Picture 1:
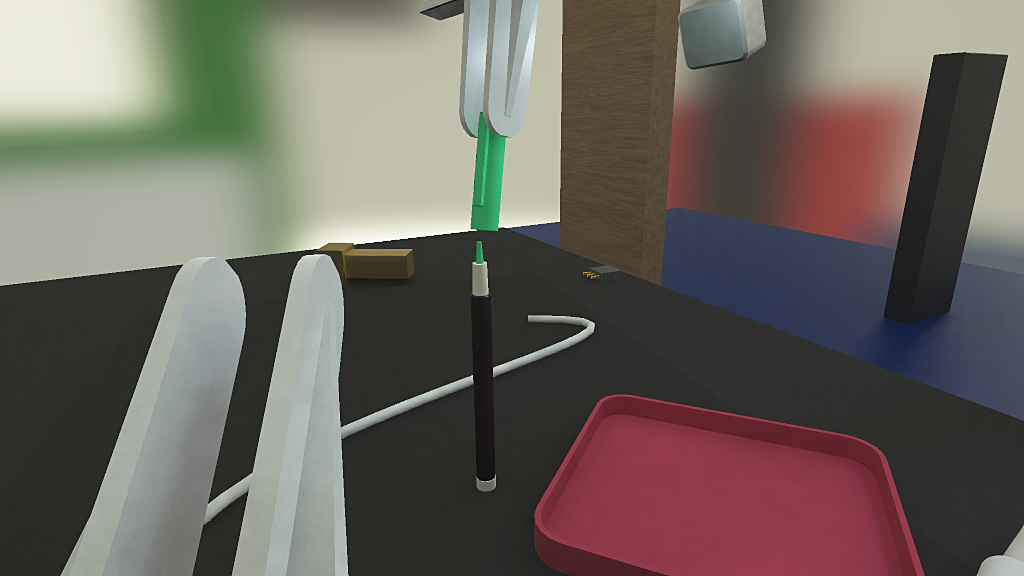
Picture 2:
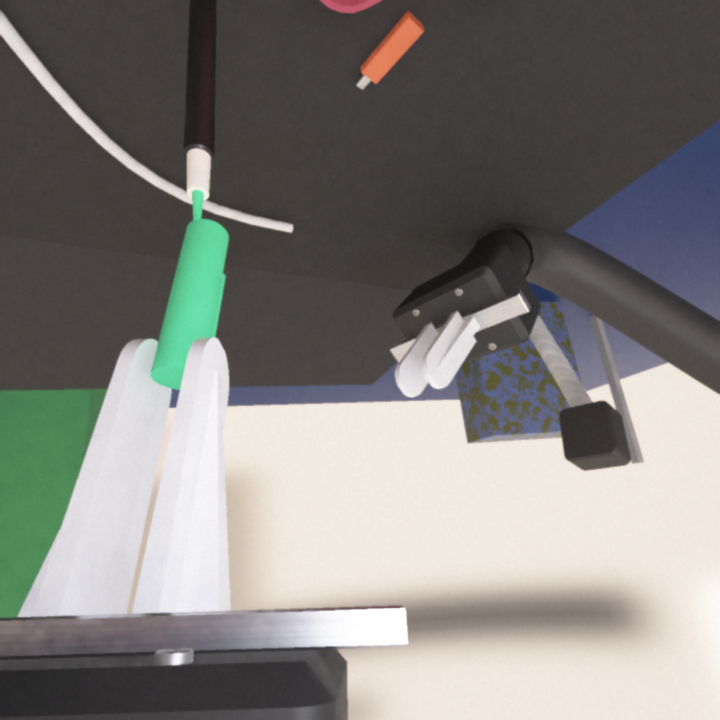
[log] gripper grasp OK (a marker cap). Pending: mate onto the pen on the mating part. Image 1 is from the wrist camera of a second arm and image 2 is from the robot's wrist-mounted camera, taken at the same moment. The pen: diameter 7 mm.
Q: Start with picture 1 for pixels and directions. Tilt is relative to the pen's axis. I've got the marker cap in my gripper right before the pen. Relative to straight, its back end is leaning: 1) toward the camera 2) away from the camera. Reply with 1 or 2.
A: 2
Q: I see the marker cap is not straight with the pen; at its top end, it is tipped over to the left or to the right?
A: It is tipped to the right.
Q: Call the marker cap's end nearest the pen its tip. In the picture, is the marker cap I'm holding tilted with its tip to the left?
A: Yes
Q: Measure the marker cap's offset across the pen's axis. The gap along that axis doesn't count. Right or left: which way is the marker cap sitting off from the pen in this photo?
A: right
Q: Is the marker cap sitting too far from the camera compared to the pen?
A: No
